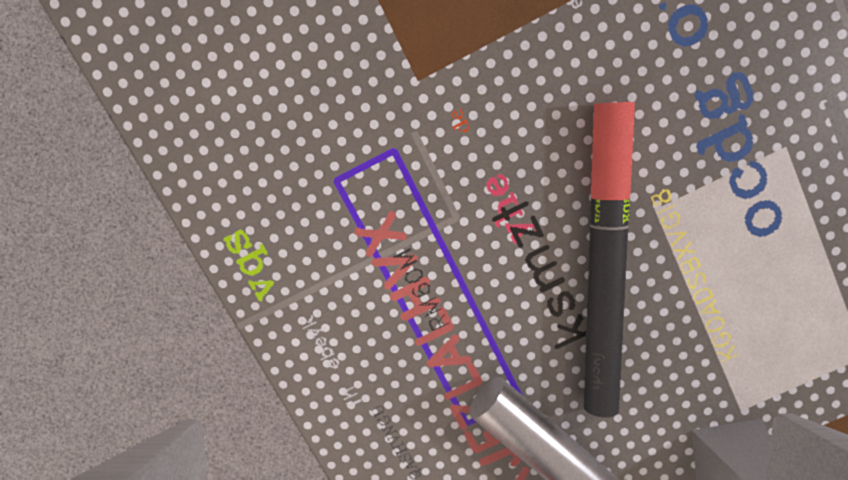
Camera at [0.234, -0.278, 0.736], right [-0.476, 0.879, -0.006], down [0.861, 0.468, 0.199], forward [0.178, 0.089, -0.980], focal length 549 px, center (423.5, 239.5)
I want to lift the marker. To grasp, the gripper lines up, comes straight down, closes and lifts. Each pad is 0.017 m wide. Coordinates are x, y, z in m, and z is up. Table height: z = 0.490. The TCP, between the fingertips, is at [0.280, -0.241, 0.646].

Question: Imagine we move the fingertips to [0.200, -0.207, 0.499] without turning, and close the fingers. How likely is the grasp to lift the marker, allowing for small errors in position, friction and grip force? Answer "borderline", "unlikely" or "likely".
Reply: likely
